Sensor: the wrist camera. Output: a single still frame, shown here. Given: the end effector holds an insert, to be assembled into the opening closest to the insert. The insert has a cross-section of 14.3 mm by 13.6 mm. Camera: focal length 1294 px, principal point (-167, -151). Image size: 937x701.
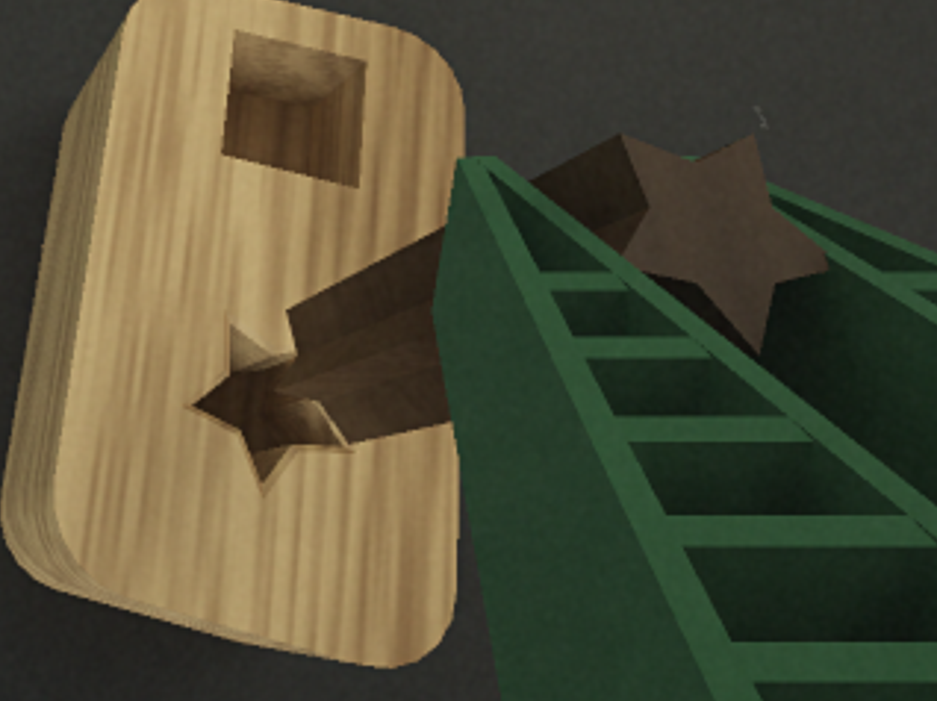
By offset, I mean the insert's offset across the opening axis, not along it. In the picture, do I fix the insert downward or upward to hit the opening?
Fix it downward in the picture.

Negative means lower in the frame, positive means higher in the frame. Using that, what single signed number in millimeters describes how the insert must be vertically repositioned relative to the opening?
-0.8 mm

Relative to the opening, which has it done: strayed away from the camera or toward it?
away

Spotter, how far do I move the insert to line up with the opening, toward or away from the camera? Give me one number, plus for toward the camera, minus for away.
+4.3 mm

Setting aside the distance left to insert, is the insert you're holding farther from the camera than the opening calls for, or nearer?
Farther

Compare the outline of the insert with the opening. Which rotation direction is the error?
Counterclockwise

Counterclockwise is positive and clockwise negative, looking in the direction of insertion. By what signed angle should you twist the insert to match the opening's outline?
-14°

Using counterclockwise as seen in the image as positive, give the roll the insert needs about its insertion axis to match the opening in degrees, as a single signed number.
-14
